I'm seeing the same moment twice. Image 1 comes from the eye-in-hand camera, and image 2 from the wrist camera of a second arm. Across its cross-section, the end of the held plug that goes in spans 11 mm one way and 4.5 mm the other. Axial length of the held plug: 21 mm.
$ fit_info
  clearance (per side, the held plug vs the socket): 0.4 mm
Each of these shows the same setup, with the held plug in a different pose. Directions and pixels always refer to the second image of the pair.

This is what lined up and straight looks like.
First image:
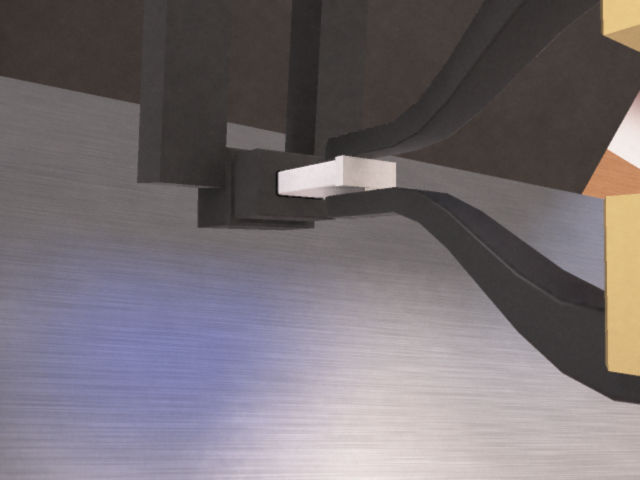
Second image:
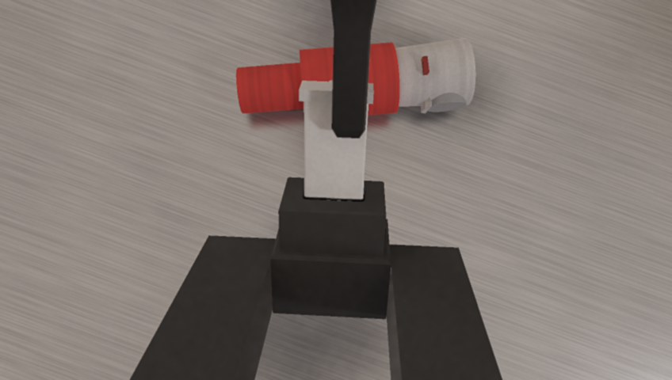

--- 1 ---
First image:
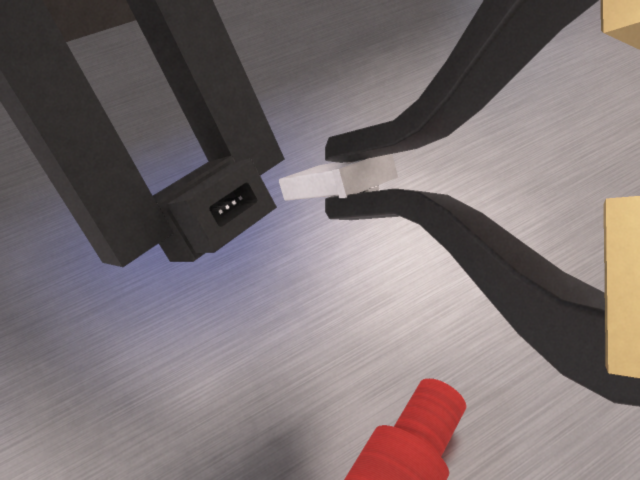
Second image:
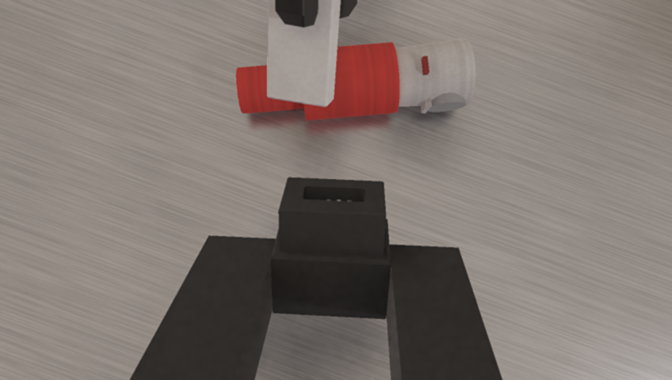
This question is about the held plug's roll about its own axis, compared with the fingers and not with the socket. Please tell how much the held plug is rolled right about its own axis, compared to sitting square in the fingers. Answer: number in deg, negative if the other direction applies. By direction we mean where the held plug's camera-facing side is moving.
20.3
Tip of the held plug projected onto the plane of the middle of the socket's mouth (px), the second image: (300, 192)
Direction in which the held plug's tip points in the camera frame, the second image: [-0.07, 0.88, 0.47]
